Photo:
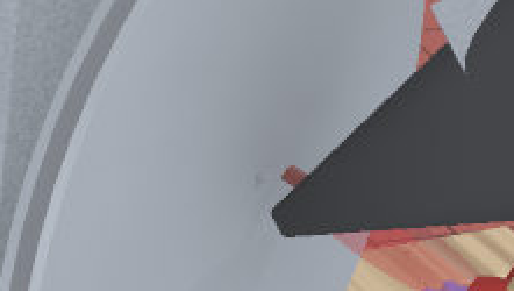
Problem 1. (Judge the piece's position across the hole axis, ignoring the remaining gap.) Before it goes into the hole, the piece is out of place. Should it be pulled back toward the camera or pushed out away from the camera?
Pulled back
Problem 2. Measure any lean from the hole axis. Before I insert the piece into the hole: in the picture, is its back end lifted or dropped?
Dropped
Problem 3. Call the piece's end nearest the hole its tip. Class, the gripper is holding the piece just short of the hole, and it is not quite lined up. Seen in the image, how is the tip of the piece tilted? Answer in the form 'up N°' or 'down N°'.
up 13°
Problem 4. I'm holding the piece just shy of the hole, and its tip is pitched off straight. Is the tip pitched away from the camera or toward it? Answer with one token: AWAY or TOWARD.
TOWARD
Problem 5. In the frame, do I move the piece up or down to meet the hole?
down
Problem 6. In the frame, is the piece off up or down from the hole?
up
